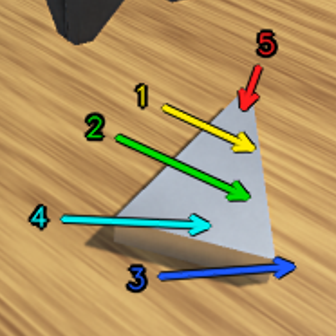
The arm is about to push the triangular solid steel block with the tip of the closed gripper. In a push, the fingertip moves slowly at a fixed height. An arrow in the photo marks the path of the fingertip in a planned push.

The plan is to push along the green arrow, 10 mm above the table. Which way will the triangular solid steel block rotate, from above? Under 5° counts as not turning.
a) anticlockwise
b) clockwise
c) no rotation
b
